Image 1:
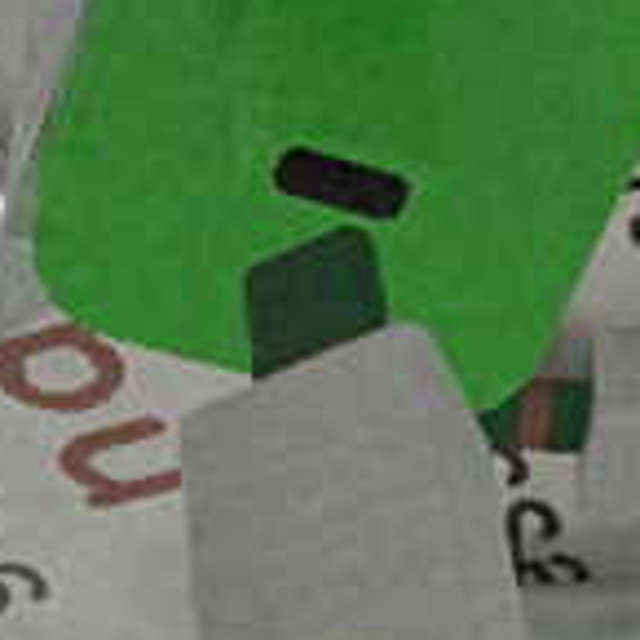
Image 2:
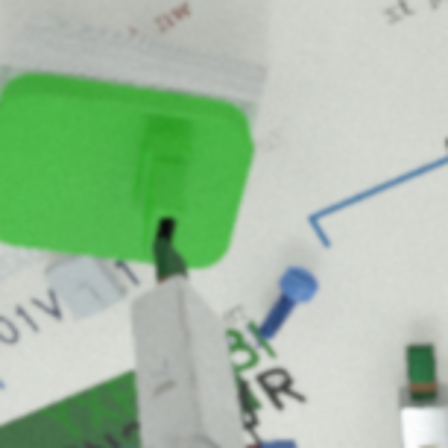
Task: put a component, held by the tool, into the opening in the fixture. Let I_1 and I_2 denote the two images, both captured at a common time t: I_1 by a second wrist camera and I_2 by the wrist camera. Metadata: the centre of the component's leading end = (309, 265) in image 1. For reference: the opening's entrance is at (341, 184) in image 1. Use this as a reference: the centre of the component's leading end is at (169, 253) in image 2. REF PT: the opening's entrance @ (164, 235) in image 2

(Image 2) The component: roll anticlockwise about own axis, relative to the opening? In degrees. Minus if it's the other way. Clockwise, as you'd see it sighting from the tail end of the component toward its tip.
+44

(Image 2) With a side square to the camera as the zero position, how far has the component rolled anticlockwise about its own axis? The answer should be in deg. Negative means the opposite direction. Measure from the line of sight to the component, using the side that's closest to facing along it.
+27

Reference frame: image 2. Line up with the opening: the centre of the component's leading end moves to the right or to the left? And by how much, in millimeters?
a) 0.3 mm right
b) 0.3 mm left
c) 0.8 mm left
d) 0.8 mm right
c

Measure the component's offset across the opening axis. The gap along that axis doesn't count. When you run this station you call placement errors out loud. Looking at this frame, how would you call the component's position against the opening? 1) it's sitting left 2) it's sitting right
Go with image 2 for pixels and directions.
2

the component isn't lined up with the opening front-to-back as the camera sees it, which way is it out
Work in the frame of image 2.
forward, toward the camera

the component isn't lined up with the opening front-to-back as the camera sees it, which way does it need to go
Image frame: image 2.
back, away from the camera

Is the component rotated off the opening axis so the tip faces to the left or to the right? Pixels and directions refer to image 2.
left

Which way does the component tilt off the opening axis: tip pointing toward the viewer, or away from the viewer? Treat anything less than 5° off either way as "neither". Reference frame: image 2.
neither
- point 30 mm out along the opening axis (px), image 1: (360, 460)
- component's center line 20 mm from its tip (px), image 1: (334, 443)
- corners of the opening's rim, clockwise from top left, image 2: (159, 215), (177, 218), (169, 254), (151, 252)
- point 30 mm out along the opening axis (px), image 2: (167, 321)
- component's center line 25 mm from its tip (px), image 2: (180, 333)
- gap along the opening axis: 11.0 mm
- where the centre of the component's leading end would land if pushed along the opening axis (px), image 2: (168, 224)
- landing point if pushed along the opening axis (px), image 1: (304, 170)

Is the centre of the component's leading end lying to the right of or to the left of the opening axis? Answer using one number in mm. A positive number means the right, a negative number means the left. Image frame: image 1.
-2.5

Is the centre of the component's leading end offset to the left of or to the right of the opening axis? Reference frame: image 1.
left
